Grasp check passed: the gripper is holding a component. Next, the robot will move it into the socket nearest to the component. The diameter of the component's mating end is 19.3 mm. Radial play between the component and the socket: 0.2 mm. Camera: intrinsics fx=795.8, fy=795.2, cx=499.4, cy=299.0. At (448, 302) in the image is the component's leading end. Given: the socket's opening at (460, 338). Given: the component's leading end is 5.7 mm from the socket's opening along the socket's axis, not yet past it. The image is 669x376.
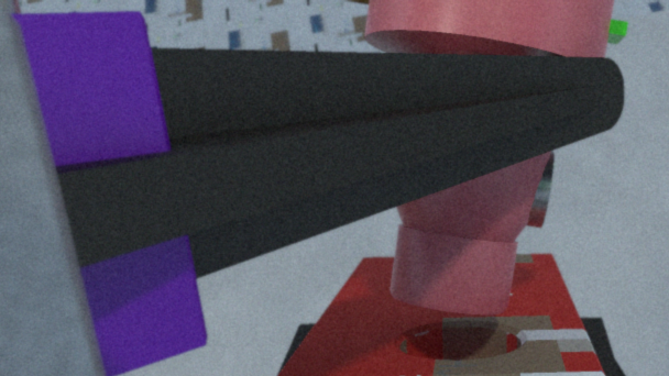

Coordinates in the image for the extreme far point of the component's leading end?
(447, 294)
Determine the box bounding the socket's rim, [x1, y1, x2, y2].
[399, 321, 521, 358]
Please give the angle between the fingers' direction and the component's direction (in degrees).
106
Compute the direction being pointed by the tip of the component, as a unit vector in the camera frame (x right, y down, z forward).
[-0.15, 0.98, 0.13]
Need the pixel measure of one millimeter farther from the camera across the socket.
1.8
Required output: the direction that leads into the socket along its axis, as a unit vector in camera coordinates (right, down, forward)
[0.02, 0.97, 0.25]
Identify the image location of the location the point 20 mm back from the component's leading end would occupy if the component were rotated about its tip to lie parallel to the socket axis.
(444, 178)
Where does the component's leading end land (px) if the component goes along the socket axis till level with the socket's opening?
(449, 336)
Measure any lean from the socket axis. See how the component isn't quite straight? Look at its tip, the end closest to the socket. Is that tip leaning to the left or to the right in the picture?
Left
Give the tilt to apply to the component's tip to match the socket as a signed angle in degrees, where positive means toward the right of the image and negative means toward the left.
+10°
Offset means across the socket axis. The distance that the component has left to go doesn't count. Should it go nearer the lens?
Yes
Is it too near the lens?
No
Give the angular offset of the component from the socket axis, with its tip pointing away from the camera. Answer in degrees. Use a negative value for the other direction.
-6
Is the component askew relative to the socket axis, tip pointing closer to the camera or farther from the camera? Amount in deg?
6 deg closer
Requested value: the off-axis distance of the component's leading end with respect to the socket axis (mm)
2.4
